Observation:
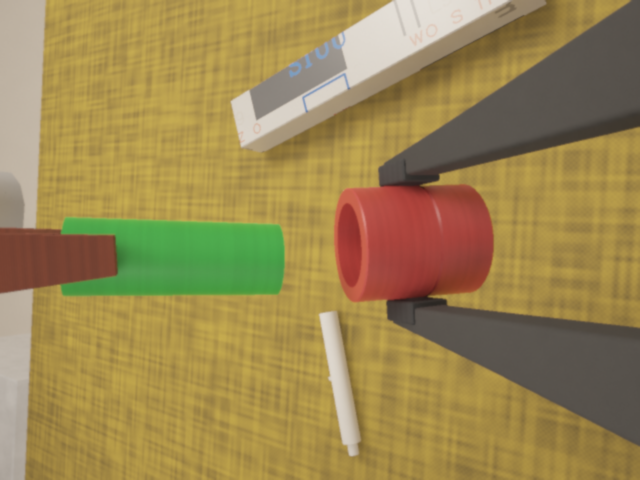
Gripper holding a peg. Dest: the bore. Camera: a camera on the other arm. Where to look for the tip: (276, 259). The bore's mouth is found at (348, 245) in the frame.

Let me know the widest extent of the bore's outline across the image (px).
85
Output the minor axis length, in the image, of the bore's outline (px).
24
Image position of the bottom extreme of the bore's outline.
(351, 287)
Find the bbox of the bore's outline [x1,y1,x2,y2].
[337, 203, 361, 287]
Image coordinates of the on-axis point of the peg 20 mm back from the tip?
(210, 258)
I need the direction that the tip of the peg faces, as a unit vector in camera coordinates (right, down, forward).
[0.96, 0.02, 0.30]
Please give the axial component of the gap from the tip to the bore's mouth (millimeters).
22
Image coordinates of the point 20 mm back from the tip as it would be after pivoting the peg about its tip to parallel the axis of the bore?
(210, 263)
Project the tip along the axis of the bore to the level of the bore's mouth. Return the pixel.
(346, 255)
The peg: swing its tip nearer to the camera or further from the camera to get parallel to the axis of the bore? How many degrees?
4° nearer
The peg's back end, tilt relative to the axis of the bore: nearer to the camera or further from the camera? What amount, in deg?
4° nearer
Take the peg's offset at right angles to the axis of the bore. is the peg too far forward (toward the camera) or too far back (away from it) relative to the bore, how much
too far back, 3 mm
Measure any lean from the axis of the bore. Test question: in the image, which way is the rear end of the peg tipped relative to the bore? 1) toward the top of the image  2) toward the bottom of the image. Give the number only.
1
